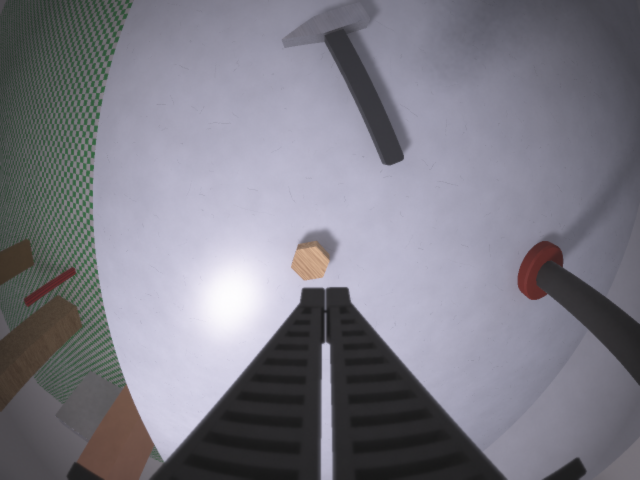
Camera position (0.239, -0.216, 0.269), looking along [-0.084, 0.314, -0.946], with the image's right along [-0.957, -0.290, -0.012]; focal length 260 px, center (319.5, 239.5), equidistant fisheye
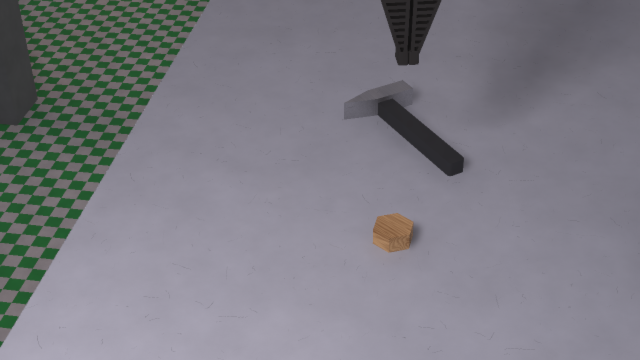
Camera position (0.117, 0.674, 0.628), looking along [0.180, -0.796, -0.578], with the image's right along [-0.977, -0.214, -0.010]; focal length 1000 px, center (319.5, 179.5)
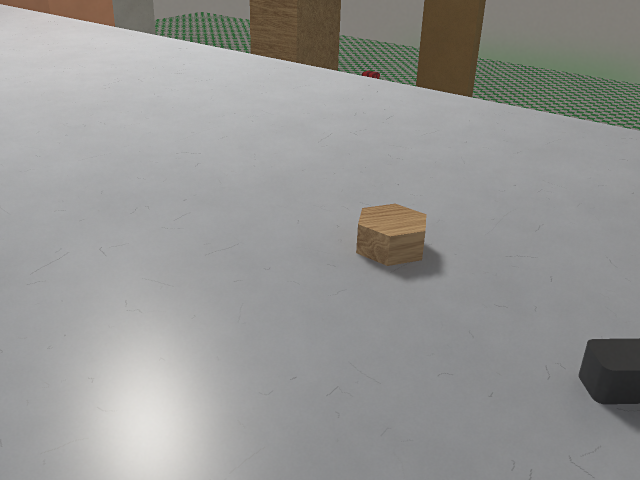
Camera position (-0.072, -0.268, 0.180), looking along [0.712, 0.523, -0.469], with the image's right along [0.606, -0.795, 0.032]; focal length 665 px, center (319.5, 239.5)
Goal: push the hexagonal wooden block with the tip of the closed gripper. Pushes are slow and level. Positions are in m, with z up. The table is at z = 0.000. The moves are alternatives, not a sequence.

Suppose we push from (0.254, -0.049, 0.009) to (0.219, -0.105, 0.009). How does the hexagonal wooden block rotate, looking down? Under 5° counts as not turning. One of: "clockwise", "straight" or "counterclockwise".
straight

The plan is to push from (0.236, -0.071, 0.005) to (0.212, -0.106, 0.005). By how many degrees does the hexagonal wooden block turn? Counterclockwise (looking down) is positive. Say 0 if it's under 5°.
45

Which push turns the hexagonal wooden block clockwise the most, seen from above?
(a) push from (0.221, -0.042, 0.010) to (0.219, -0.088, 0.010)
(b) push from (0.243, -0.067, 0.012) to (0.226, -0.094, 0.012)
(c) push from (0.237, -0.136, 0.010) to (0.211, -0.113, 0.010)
(c)
